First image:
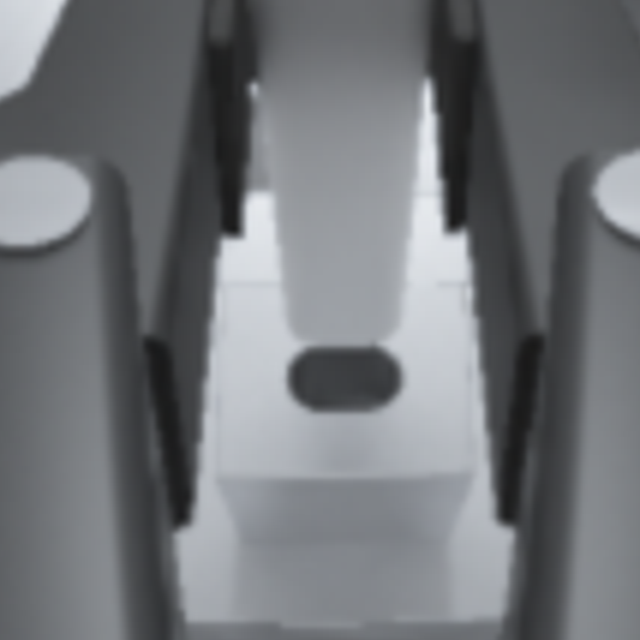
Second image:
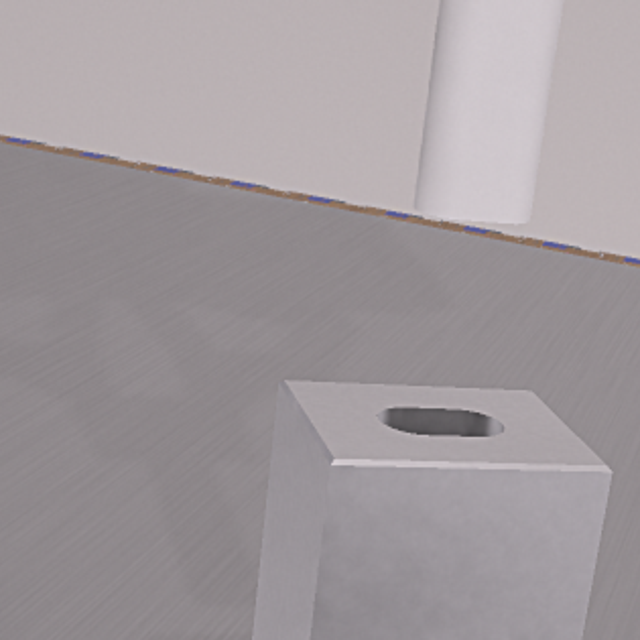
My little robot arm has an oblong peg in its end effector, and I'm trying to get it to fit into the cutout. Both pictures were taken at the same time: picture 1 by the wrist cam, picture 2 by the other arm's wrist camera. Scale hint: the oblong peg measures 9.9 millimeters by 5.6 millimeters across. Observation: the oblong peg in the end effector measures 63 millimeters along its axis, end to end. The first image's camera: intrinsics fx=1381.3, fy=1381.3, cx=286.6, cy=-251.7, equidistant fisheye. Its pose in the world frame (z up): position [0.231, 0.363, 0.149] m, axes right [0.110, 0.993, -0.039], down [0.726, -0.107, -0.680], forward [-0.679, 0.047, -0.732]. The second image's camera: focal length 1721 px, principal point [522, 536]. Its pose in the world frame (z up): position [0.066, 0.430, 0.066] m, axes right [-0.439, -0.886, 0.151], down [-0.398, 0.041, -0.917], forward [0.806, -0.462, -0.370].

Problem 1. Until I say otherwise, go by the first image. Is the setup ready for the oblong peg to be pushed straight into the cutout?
Yes. It's lined up and straight, so guide it straight in.
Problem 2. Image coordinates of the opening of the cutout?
[344, 378]
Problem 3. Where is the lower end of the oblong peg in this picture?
[343, 314]
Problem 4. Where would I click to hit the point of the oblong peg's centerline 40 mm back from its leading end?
[342, 90]
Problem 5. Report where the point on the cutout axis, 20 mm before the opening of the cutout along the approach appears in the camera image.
[343, 310]
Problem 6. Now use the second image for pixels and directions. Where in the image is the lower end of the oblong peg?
[471, 213]
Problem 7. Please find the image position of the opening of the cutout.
[441, 421]
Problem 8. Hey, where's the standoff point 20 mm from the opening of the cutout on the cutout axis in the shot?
[474, 192]
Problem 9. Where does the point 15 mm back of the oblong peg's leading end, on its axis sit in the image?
[498, 26]
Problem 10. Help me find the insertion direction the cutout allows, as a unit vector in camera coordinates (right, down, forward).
[-0.15, 0.92, 0.37]
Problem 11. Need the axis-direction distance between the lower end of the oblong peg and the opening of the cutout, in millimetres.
18 mm
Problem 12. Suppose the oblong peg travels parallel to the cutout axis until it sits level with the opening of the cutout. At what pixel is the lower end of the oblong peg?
[442, 422]
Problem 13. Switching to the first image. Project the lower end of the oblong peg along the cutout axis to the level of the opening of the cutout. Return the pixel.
[344, 376]
